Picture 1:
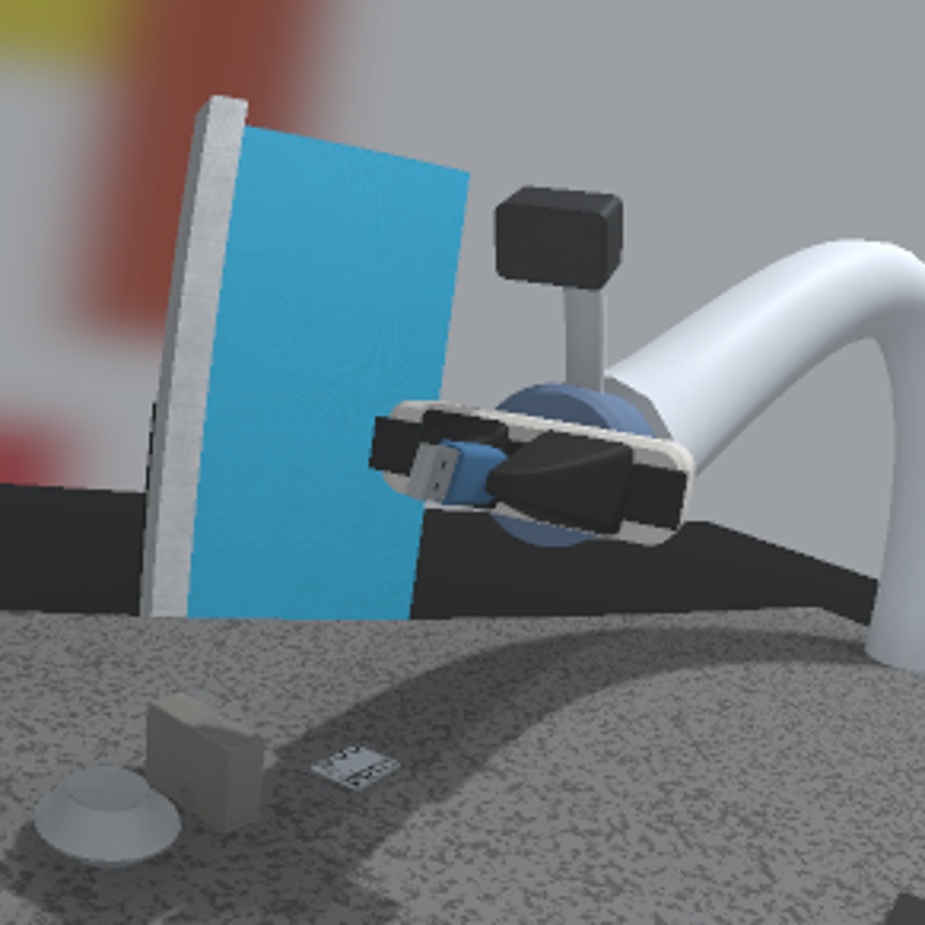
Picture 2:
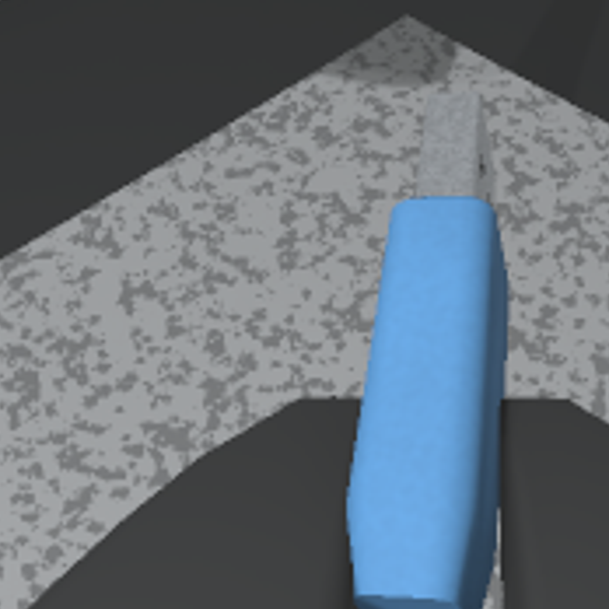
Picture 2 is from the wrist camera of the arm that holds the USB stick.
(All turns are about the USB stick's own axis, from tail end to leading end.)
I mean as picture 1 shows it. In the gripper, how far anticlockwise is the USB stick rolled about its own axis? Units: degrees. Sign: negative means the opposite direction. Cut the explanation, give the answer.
-8.9
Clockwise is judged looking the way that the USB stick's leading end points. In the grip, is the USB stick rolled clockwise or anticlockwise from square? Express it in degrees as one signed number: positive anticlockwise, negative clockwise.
8.9
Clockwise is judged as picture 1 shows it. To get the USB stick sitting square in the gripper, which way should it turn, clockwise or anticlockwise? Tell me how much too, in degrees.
anticlockwise, 8.9°
